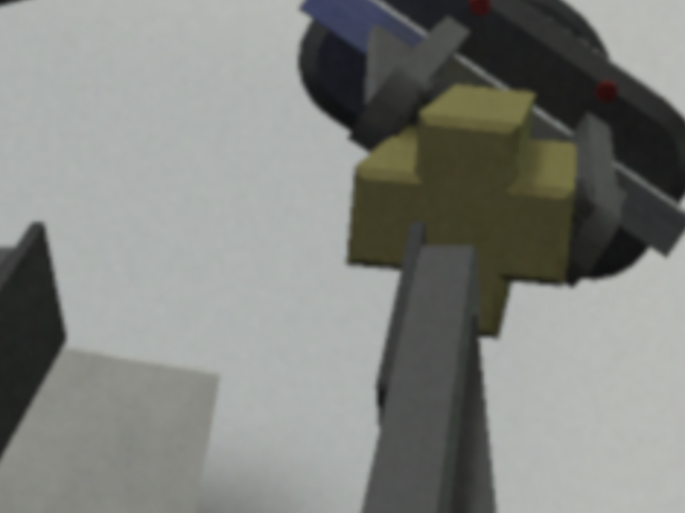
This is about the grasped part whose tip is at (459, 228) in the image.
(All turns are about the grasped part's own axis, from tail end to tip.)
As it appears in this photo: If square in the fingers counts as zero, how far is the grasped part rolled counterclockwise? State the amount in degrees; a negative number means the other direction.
29

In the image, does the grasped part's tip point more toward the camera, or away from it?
Toward

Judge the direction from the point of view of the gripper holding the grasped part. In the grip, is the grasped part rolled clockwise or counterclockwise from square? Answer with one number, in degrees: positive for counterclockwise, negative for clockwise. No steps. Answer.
-29

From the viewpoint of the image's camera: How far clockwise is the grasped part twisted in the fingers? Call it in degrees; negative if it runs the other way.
-29

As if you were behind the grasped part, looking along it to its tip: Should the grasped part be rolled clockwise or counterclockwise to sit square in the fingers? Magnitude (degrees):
Counterclockwise, 29°
